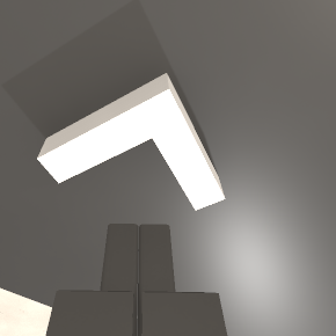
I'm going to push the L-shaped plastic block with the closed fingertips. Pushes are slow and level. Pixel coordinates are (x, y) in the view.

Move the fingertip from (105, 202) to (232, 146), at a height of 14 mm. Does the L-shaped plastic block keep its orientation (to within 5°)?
No
